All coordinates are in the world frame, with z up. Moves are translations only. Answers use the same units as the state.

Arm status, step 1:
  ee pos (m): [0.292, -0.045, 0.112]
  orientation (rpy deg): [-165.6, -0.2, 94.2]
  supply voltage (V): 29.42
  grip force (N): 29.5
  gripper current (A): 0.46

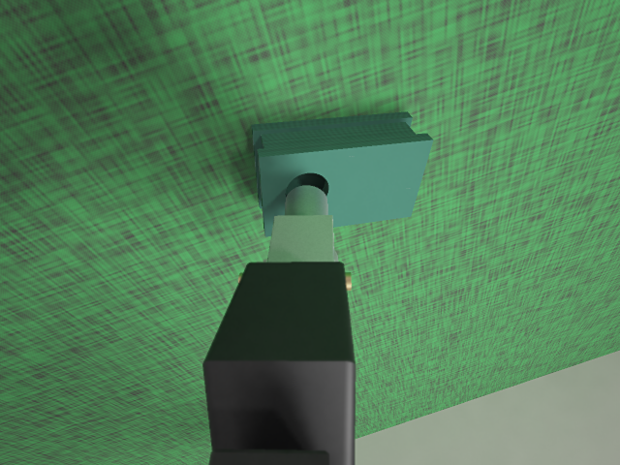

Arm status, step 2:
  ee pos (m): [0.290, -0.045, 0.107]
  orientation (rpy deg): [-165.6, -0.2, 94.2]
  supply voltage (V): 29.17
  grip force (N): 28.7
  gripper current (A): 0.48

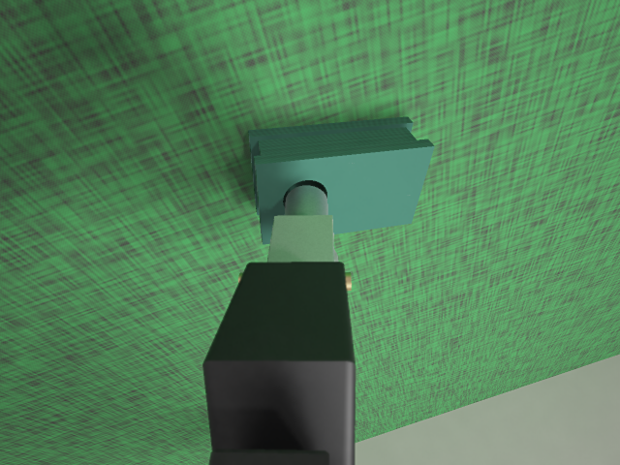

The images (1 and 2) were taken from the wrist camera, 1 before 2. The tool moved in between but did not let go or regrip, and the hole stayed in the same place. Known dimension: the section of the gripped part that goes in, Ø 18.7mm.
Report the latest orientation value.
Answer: [-165.6, -0.2, 94.2]
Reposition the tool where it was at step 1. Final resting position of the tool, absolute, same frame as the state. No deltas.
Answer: [0.292, -0.045, 0.112]
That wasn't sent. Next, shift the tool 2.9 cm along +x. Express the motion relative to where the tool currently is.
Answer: [0.029, 0.000, 0.000]
